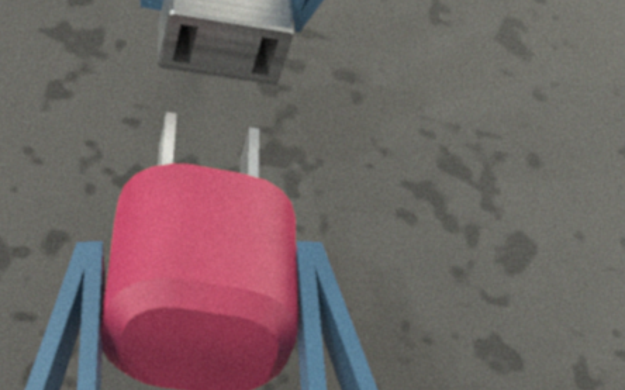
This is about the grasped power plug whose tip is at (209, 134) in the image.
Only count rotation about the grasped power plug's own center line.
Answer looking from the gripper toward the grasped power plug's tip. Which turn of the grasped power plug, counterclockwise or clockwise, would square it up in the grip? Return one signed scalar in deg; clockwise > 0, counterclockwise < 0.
-10
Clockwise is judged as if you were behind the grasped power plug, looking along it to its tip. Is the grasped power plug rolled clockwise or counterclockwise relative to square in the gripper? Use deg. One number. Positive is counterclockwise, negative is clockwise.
-10
